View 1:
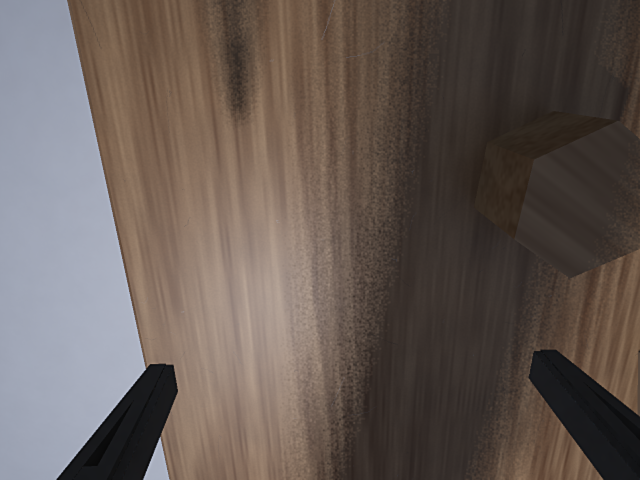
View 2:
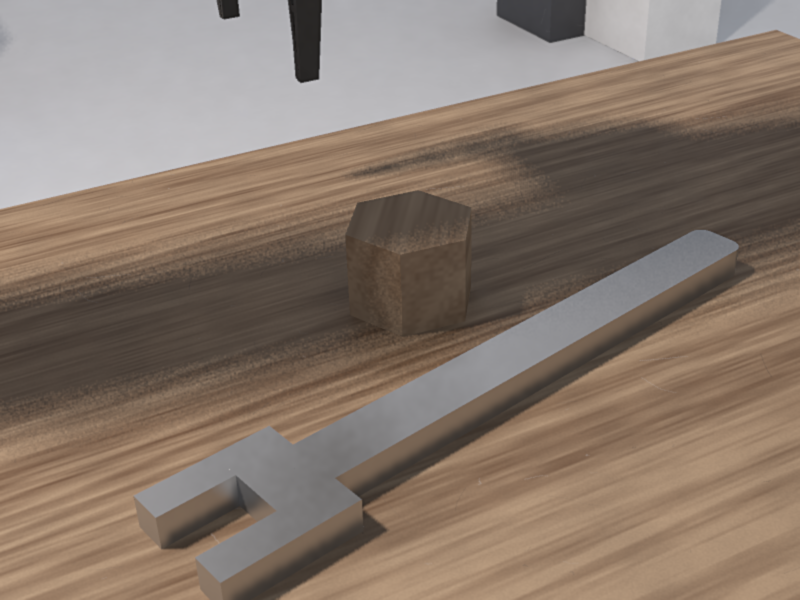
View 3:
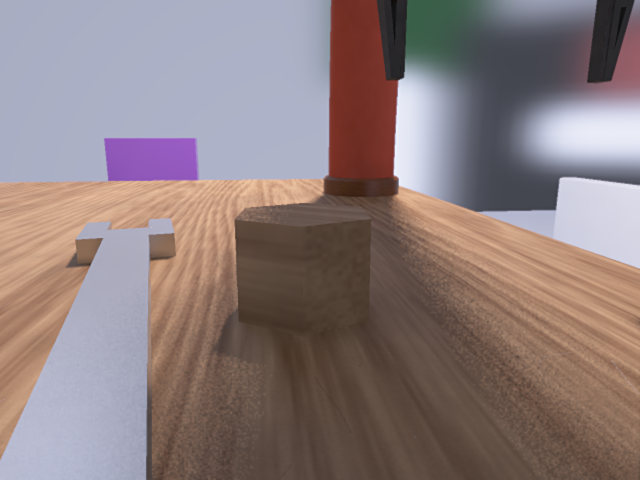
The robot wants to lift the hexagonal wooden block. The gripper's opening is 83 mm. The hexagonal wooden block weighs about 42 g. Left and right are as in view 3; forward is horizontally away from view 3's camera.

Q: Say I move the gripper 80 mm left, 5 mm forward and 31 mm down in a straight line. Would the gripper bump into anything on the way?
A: No.
